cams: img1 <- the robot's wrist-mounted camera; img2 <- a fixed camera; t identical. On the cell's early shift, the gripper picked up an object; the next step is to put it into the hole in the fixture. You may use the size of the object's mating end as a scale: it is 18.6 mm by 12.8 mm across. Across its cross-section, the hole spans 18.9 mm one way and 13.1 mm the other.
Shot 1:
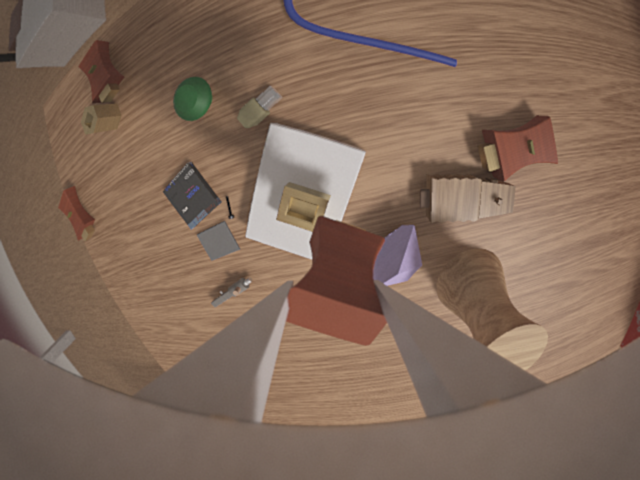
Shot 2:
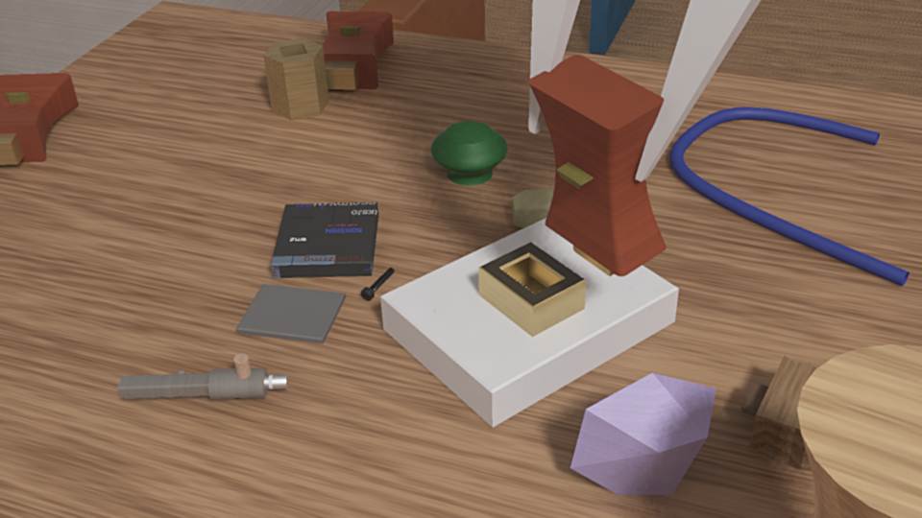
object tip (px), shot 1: (347, 233)
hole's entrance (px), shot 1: (301, 210)
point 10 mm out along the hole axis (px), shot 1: (298, 215)
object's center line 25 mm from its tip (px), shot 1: (343, 257)
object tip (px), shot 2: (605, 255)
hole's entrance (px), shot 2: (531, 272)
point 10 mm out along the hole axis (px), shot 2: (532, 251)
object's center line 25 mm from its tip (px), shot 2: (601, 199)
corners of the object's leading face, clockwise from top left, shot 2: (575, 252), (601, 235), (636, 259), (609, 276)
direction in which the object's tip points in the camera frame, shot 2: [0.14, 0.74, 0.66]
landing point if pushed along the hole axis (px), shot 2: (601, 310)
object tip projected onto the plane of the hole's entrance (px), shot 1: (349, 219)

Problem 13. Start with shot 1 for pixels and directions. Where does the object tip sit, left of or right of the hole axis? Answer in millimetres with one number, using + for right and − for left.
33

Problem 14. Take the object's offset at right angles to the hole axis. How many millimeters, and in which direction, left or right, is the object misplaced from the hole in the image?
33 mm, right

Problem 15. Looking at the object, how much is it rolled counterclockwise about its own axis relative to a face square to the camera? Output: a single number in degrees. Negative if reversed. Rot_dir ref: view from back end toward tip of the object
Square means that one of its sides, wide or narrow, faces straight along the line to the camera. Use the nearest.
-12

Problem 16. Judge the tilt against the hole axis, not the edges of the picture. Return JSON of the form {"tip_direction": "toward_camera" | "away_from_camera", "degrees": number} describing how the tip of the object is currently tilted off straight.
{"tip_direction": "toward_camera", "degrees": 8}

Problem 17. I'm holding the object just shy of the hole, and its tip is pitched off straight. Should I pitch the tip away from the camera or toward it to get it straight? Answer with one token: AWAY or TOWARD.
AWAY

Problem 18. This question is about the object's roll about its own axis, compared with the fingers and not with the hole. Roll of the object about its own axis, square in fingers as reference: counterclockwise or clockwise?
clockwise

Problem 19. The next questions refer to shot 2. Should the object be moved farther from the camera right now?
Yes
